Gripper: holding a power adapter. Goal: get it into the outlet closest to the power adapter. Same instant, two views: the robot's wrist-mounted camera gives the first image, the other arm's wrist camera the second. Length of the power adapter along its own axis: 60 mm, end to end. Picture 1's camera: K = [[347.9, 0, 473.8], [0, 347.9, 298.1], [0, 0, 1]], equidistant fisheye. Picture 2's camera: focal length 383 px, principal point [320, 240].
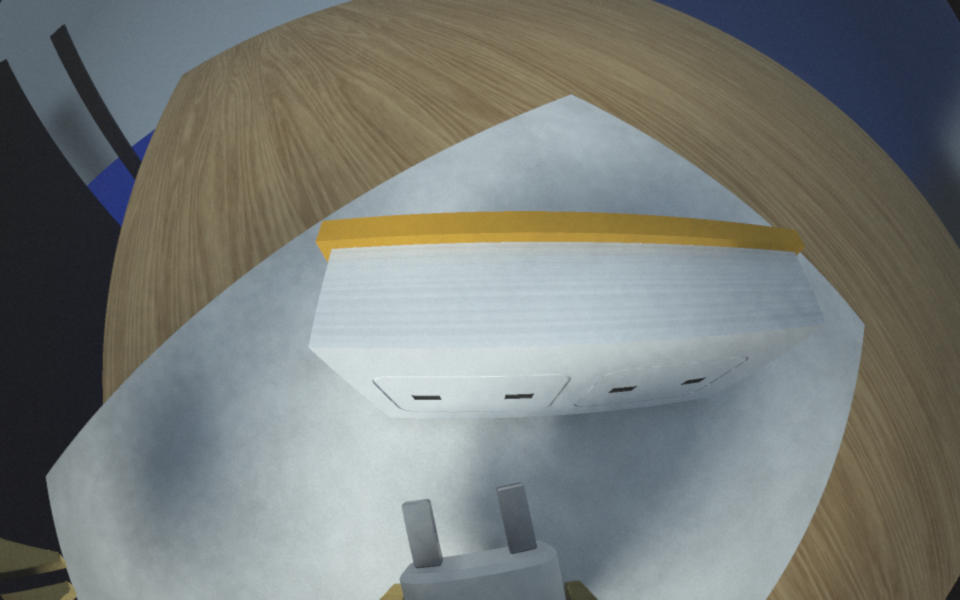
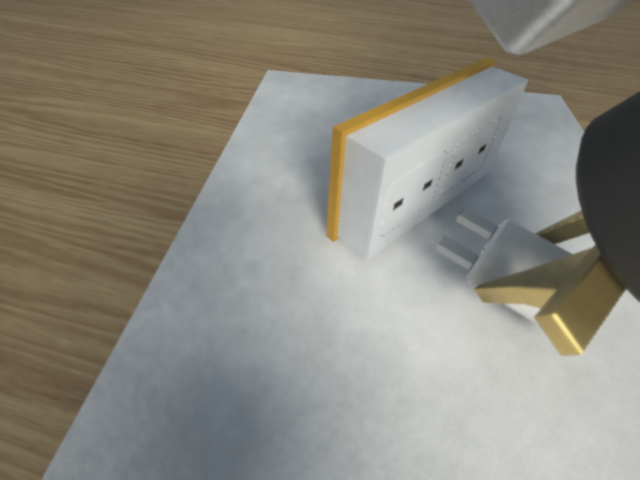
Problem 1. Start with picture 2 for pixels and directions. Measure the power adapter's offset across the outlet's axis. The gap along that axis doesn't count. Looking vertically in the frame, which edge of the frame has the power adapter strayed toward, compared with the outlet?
The bottom edge
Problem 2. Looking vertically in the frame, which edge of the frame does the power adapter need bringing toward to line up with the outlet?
The top edge
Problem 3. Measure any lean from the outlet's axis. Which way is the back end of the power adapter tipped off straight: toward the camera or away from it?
The back end is tipped away from the camera.
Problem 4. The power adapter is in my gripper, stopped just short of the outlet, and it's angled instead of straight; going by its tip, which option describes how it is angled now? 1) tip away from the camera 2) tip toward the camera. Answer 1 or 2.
2
